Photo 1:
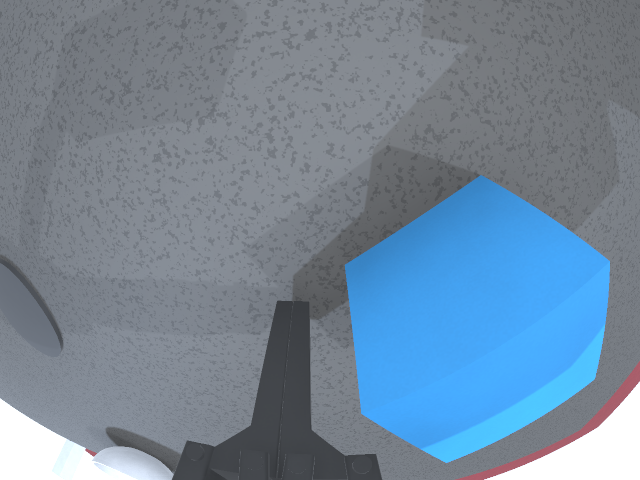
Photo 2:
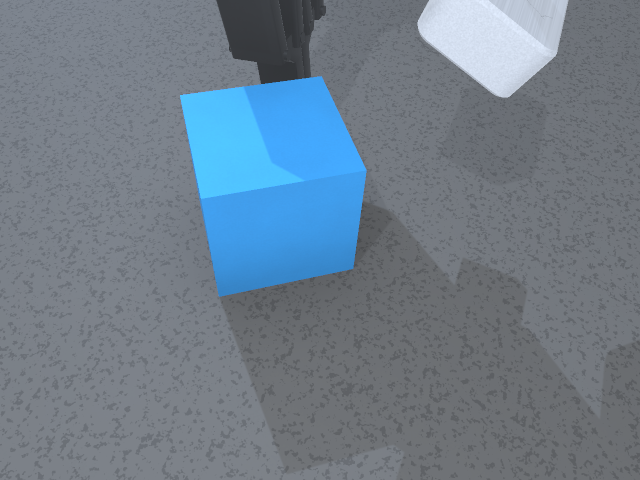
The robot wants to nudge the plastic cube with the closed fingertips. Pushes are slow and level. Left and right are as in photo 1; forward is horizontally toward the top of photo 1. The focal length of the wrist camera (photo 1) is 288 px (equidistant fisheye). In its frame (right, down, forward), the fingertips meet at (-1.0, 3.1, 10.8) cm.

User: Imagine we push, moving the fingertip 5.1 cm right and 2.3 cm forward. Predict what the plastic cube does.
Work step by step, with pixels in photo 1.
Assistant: The push goes from (294, 319) to (434, 267).
In photo 1, it goes mostly right.
The center of mass is at (476, 326). Projected to the push's height, it's at (452, 284).
The push's line passes above the center of mass.
Pushing right, above the center of mass, turns it clockwise.
Answer: It slides, and turns clockwise by about 25° (seen from above).
